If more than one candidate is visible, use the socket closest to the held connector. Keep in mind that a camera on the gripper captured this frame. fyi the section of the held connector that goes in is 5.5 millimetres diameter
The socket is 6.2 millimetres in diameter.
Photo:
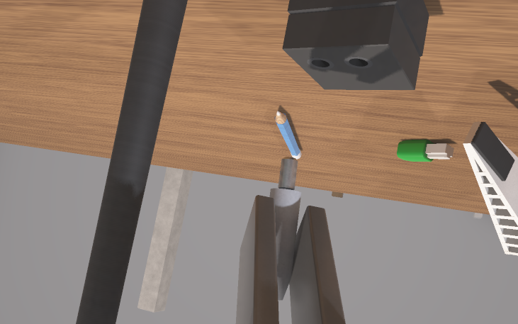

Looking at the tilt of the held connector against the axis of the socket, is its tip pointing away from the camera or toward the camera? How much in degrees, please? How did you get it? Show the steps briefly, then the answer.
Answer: If it were straight, the held connector would be seen about 80° from end-on
It's seen about 79° from end-on
Its tail end leans 80 - 79 = 1° toward the camera, so its tip points away from the camera
Final answer: away, 1°
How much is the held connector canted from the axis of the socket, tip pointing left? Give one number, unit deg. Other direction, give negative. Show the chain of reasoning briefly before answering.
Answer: Tip at [290, 158]
30 mm back along its center line: [278, 248]
If it were straight, that would be at [273, 247]
The difference has a component of 5.6 px right
At about 3.08 px/mm, that's 5.6 / 3.08 = 1.8 mm
Its tail end leans asin(1.8 / 30) = 3° that way, so its tip points left
Final answer: 3
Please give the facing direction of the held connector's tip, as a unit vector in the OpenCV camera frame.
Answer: [0.13, -0.99, 0.09]
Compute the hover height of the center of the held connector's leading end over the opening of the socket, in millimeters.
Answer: 33.6 mm
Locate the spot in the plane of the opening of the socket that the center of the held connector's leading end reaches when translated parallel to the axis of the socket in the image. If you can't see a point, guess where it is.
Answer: [308, 60]
